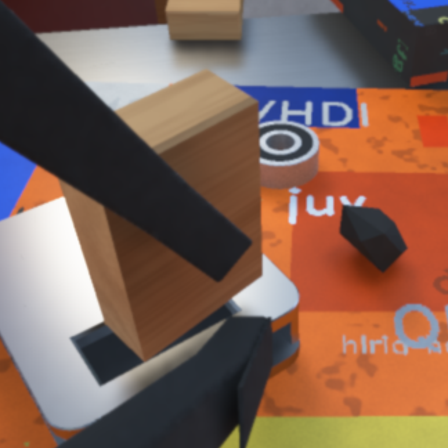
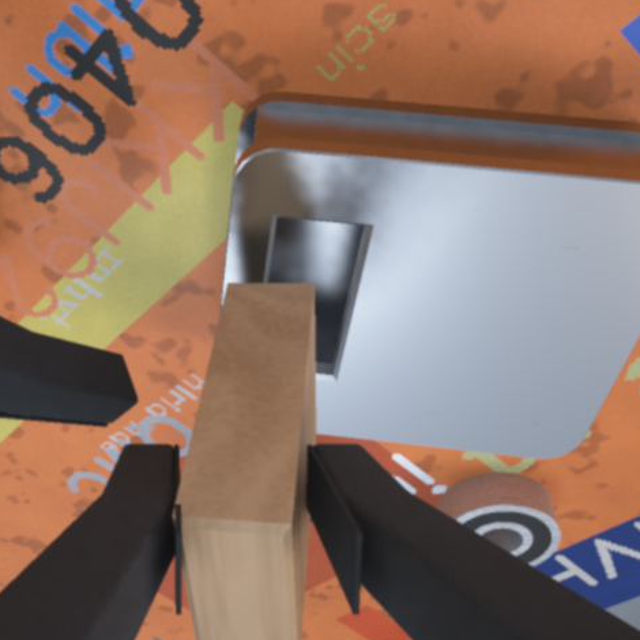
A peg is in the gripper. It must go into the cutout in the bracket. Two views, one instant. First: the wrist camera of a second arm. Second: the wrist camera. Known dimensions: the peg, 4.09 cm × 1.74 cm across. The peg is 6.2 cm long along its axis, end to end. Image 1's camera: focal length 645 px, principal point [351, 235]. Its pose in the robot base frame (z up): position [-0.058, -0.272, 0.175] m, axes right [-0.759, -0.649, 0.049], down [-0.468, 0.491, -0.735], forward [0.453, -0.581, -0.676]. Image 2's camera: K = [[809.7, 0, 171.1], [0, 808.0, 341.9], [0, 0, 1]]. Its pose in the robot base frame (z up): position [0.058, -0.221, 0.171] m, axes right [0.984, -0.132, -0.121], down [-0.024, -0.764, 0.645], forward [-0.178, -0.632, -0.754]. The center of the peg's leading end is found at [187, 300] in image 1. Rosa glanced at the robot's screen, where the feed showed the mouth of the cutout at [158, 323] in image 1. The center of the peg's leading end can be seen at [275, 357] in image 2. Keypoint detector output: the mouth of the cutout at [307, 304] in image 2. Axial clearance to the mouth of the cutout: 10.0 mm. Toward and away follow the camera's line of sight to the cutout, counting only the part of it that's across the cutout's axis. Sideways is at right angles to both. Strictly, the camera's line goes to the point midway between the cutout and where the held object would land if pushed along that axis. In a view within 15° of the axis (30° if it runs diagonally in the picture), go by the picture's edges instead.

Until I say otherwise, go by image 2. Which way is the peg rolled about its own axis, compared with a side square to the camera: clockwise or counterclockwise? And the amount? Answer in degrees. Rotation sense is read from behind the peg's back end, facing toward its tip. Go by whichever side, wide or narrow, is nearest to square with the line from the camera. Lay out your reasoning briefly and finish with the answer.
Across its tip, its midline runs from [240, 356] to [310, 358]
Square to the camera, that would run from [240, 352] to [309, 362]
So it's rolled about 8° counterclockwise
Answer: 8° counterclockwise
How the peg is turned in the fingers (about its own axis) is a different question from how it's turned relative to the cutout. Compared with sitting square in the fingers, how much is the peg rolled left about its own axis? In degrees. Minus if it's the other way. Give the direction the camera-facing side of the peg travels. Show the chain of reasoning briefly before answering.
Across its tip, its midline runs from [240, 356] to [310, 358]
Square in the fingers, that would run from [240, 353] to [310, 361]
So it's rolled about 7° left
Answer: +7
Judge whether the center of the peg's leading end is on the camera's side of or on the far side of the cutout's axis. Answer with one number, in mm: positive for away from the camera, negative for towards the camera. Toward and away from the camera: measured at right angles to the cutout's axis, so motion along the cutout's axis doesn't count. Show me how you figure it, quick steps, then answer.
Image 2: tip at [275, 357], cutout at [307, 304]
Image 1: tip at [187, 300], cutout at [158, 323]
Let g be the gap along the axis, d the offset away from image 2's camera, and s the offset to the right in image 2
s ≈ -6.8 mm
In image 2 it looks 11.3 mm out along the axis: 0.61 g + 0.79 d + 0.02 s = 11.3
In image 1 it looks 9.0 mm across the axis (right is positive): 0.91 d - 0.42 s = 9.0
Solving: g = 10.0 mm, d = 6.8 mm
Answer: +6.8
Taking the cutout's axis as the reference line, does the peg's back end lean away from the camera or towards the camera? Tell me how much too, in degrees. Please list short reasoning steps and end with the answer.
Tip at [275, 357]
50 mm back along its center line: [248, 544]
If it were straight, that would be at [268, 549]
The difference has a component of 3.7 px towards the camera
At about 3.51 px/mm, that's 3.7 / 3.51 = 1.1 mm
Its back end leans asin(1.1 / 50) = 1° that way, so its tip points away from the camera
Answer: 1° towards
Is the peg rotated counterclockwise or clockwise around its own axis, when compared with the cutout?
Counterclockwise
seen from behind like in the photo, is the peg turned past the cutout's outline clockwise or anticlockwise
anticlockwise
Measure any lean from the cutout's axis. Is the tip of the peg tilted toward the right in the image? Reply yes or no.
yes
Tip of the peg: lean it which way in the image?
Left
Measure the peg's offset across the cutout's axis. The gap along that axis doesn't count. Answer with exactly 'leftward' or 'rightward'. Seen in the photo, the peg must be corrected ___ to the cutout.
rightward
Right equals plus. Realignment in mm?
6.8 mm
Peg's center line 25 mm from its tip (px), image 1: [177, 239]
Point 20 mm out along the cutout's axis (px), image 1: [146, 275]
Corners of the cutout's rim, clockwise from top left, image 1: [74, 338], [205, 273], [237, 309], [102, 382]
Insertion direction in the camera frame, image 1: [-0.05, 0.74, 0.68]
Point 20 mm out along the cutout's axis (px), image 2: [307, 365]
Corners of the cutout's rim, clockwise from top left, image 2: [277, 219], [368, 228], [333, 378], [255, 369]
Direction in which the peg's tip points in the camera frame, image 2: [0.19, -0.63, 0.76]
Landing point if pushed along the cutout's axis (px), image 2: [276, 328]
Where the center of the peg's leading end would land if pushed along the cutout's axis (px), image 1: [191, 323]
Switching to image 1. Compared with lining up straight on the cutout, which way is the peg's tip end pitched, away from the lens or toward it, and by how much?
Away from the lens, 4°
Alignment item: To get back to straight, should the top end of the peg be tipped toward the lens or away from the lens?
The top end should be tipped 4° away from the lens.
